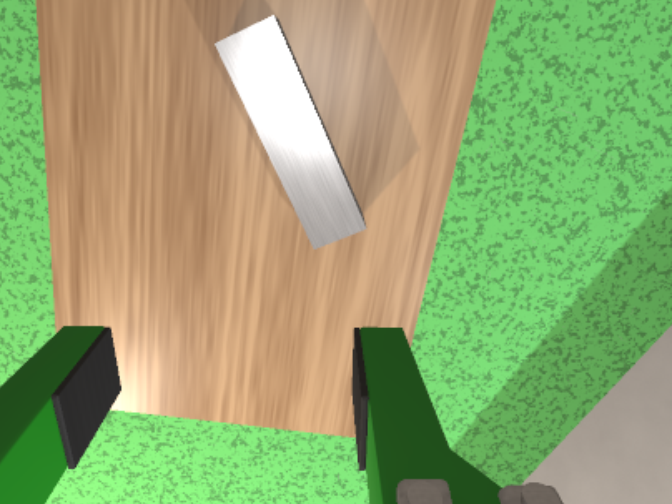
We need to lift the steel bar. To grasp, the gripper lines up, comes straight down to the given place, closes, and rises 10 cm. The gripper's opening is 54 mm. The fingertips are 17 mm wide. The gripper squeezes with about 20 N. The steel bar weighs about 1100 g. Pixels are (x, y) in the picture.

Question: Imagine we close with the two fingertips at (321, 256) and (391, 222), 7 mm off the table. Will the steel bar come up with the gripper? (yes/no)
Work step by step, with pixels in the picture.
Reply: Way in: clear.
Between the pads: nothing. They close 3 mm to the side of it.
Answer: no
